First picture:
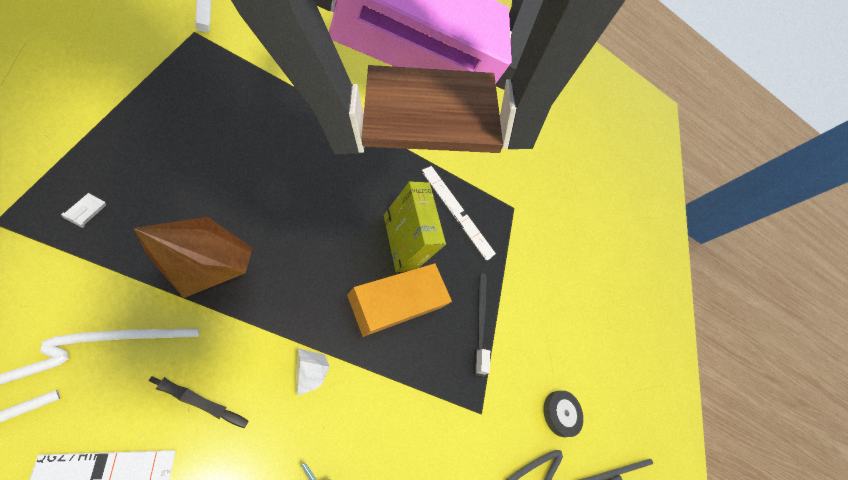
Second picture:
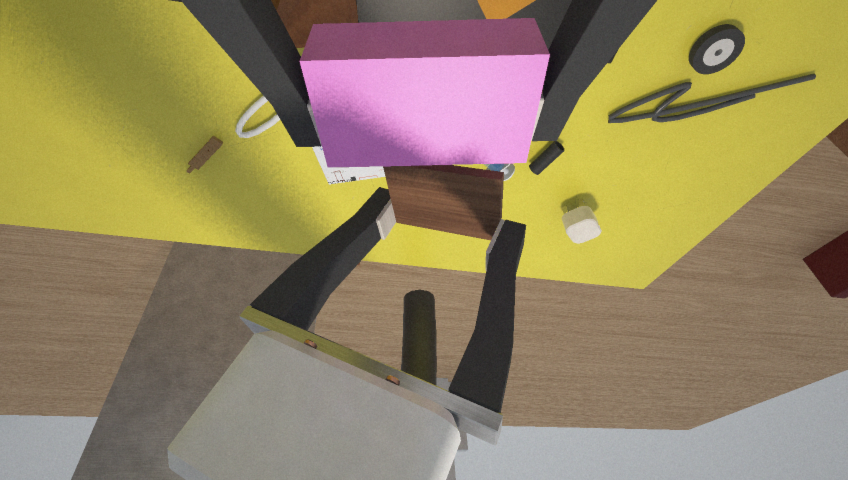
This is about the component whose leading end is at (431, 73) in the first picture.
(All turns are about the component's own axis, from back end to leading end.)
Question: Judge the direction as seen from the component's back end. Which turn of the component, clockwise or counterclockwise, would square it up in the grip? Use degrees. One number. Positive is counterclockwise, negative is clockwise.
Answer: 6.4
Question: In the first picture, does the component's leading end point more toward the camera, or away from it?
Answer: Away
